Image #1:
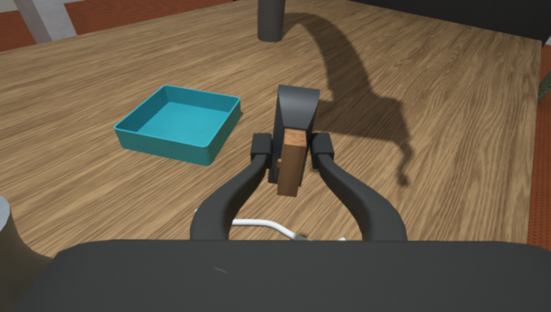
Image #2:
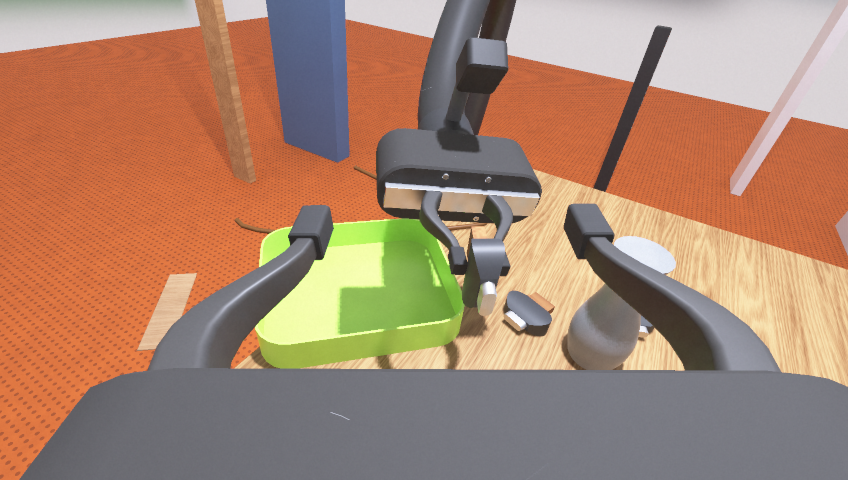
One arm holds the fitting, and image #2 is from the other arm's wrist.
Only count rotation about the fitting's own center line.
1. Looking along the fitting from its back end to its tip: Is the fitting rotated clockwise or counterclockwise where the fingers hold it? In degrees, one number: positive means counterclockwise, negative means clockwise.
-7
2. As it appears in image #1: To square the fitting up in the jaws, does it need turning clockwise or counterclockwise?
counterclockwise
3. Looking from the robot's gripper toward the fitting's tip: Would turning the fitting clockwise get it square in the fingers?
no
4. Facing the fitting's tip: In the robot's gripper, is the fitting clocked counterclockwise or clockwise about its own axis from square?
counterclockwise
